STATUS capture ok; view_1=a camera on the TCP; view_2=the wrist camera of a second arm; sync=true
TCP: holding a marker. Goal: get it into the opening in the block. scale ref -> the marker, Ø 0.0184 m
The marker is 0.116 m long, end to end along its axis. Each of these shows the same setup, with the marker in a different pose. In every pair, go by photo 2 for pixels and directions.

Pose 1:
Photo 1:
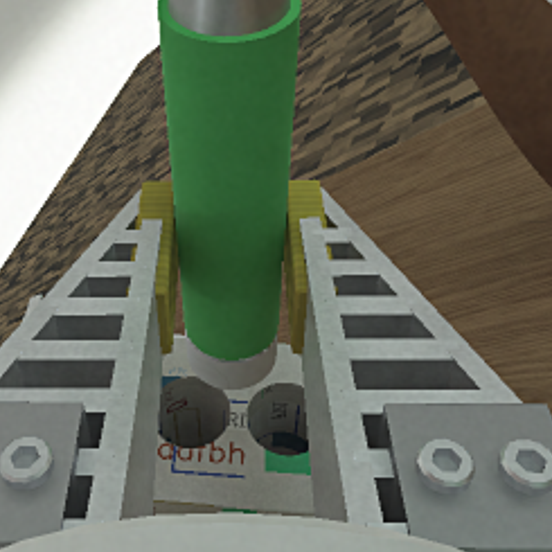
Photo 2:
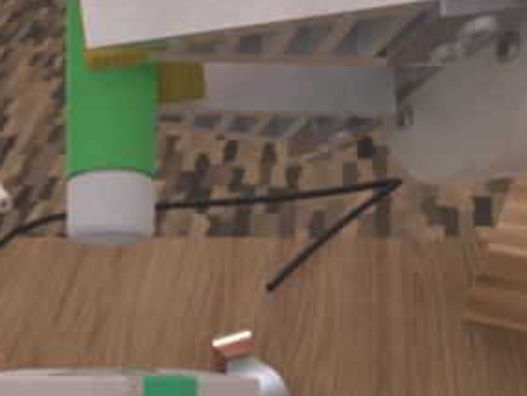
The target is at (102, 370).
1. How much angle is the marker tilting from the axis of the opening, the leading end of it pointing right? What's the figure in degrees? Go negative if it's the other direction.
0.0
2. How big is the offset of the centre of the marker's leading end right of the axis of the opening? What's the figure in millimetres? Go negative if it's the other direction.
2
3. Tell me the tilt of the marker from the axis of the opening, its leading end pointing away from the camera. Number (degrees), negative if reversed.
0.0

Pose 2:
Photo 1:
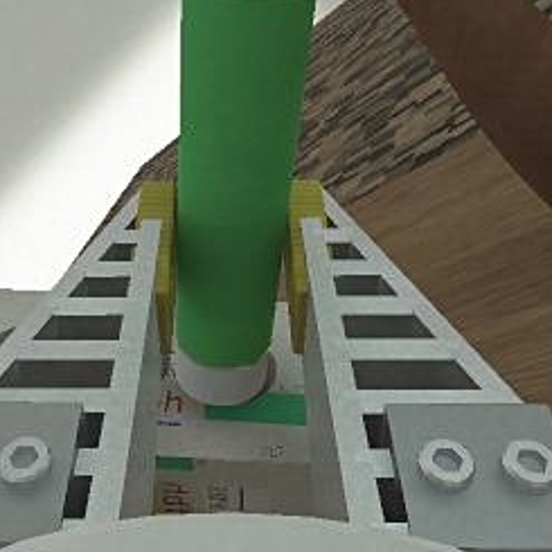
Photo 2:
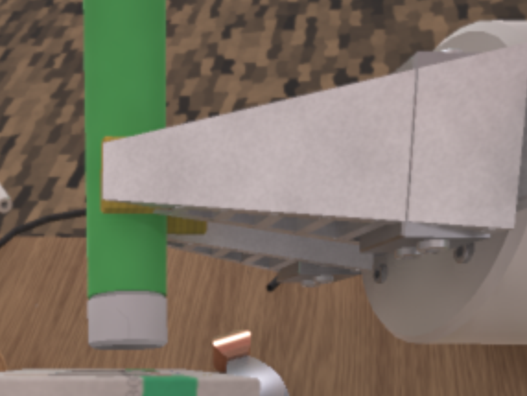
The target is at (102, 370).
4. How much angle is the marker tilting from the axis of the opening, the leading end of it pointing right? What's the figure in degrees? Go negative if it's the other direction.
1.1
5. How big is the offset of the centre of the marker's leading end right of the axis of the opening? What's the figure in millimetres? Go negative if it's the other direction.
6
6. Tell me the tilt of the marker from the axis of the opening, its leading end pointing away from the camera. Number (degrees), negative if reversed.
-3.6

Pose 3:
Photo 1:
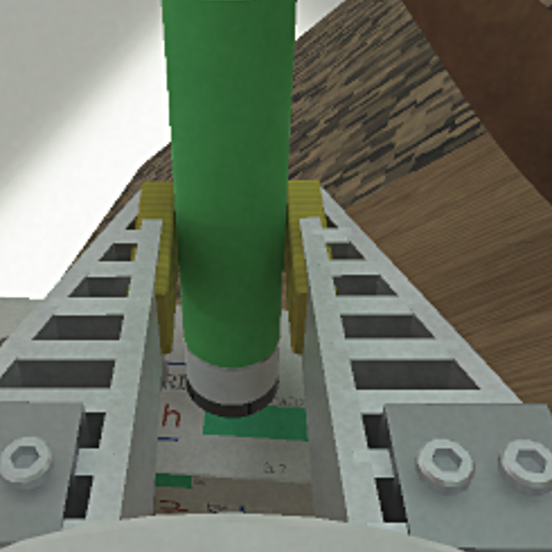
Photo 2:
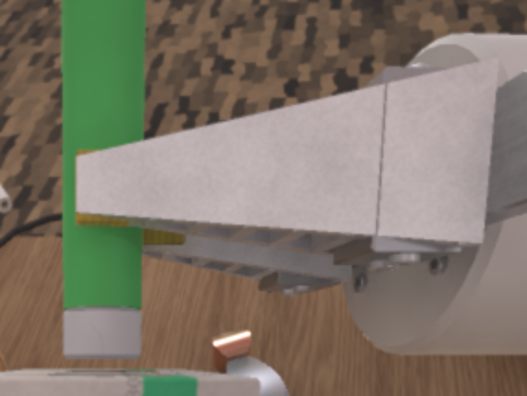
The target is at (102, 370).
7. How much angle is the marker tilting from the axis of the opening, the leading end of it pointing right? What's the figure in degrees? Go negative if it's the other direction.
0.0
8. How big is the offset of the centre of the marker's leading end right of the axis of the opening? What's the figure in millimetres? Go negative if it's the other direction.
0
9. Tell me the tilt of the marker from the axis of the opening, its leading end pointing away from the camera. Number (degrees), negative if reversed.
0.0

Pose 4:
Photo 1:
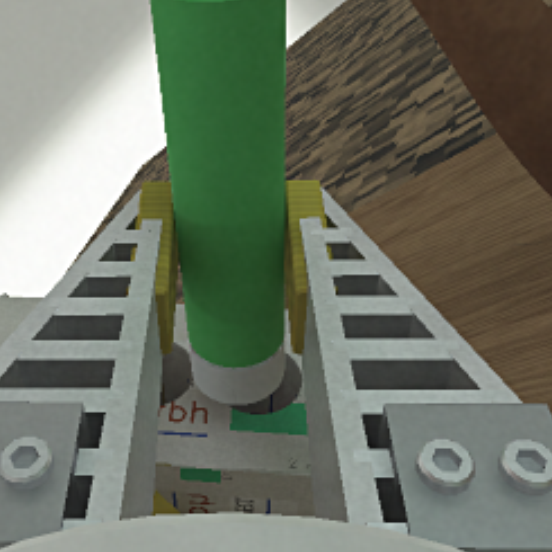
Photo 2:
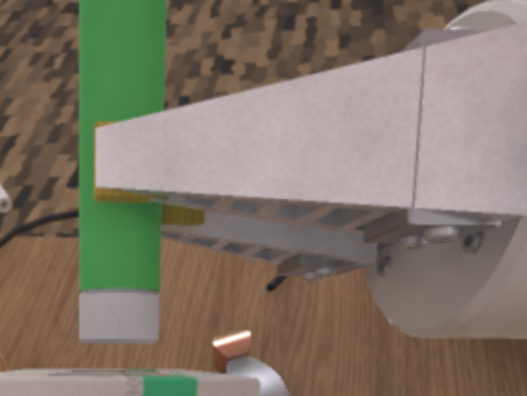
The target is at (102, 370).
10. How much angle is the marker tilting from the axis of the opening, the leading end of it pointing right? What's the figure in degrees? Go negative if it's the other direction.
-0.2
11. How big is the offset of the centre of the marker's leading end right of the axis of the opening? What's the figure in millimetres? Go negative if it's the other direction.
4
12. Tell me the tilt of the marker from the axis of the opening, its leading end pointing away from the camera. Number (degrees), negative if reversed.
2.1

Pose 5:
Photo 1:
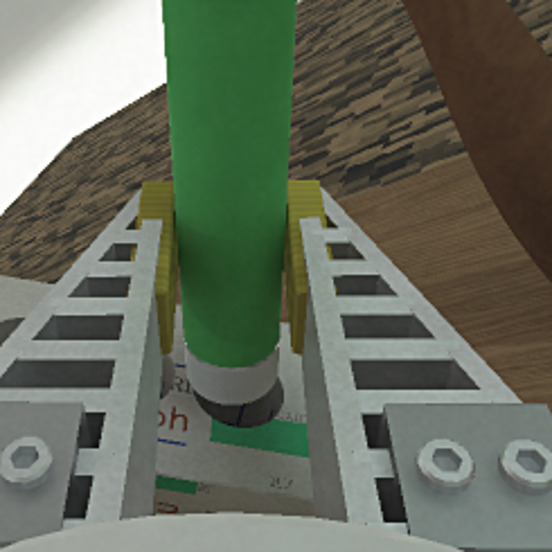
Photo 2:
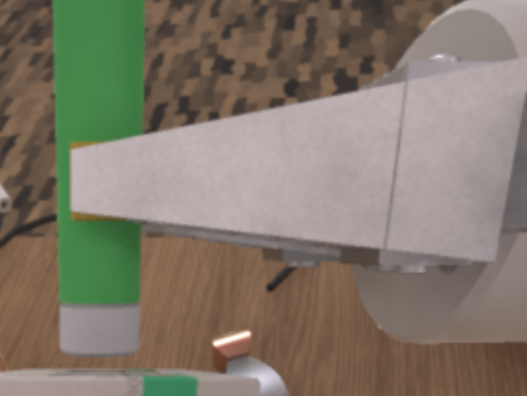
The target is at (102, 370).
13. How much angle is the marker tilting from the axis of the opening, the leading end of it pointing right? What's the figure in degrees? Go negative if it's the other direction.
0.3
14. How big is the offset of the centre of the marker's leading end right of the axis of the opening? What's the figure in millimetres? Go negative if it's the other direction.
-1
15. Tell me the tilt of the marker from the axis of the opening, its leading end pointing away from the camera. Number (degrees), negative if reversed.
9.5

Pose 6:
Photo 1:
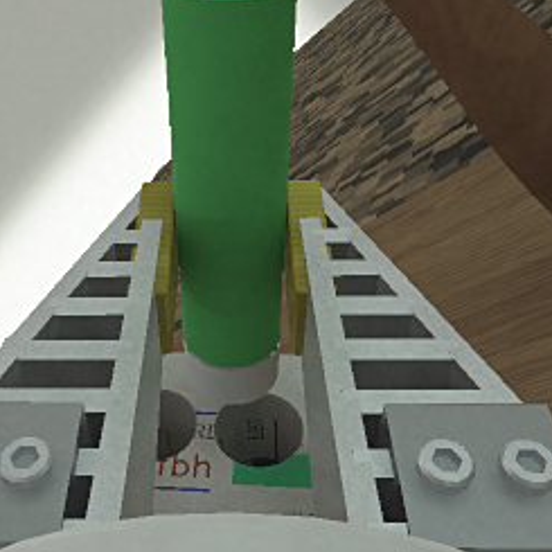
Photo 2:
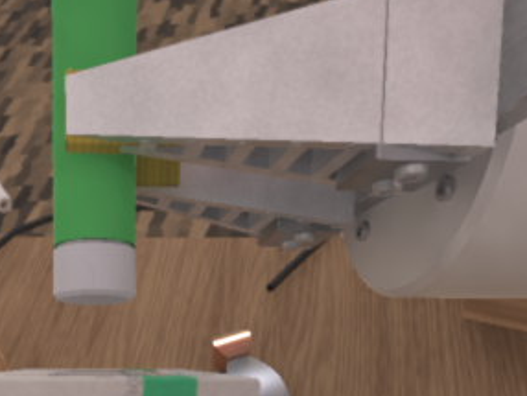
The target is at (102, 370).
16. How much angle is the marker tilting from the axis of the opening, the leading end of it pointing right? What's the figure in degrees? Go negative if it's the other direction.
0.1
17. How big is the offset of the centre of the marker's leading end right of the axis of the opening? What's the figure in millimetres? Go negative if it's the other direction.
-2
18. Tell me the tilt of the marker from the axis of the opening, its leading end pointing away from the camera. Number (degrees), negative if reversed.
-2.4
